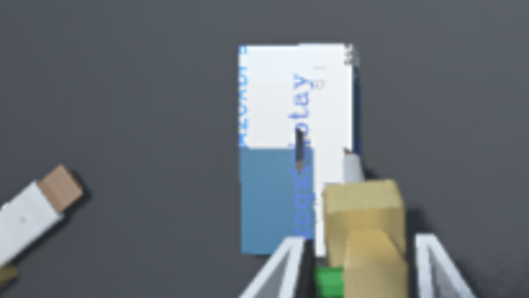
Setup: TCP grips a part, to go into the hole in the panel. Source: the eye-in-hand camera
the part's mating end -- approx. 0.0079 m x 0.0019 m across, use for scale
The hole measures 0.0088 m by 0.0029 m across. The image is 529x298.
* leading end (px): [349, 164]
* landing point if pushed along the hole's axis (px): [350, 163]
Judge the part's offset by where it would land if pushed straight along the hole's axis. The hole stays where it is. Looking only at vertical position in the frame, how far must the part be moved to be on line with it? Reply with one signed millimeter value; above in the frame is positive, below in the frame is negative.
+2.4 mm
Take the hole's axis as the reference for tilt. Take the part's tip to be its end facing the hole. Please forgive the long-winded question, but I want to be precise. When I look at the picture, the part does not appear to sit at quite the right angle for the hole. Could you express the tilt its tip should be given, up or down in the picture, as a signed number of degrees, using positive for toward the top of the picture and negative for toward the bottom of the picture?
-17°
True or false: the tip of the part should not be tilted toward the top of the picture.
True
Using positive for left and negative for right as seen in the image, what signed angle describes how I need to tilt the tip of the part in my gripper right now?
-14°
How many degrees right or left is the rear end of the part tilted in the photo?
14° right.
